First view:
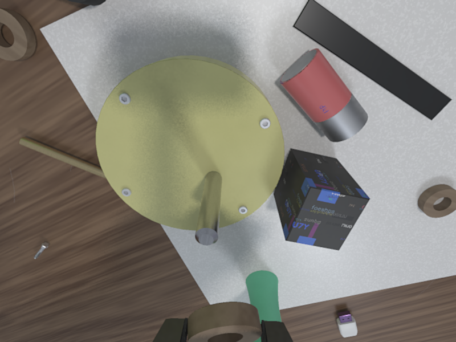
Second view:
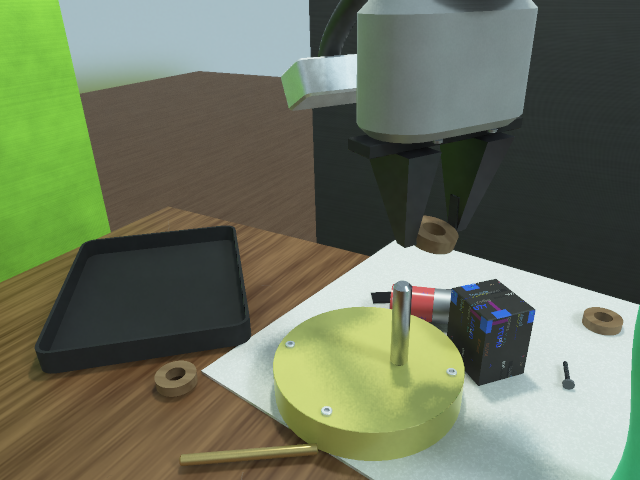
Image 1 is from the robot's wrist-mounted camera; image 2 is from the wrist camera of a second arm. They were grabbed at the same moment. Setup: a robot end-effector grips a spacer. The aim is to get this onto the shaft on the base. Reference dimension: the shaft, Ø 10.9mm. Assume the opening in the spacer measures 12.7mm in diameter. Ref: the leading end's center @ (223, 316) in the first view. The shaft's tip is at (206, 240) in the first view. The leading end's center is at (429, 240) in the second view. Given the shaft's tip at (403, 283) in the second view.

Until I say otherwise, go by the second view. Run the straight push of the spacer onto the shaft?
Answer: No. Swing the spacer's back end 14° left and 5° to the far side, pivoting on its leading end. Move the spacer 13 mm left and 1 mm to the far side. Then slide it straight on.
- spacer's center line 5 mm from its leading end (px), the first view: (224, 331)
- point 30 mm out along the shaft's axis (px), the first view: (198, 301)
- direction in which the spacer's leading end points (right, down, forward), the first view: [-0.11, -0.65, 0.75]
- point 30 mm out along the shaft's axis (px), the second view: (405, 236)
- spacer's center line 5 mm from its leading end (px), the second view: (432, 232)
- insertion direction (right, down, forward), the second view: [0.02, 0.90, 0.44]
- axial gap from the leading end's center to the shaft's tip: 29 mm
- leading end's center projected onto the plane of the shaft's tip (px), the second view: (426, 286)
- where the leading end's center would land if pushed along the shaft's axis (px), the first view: (225, 255)
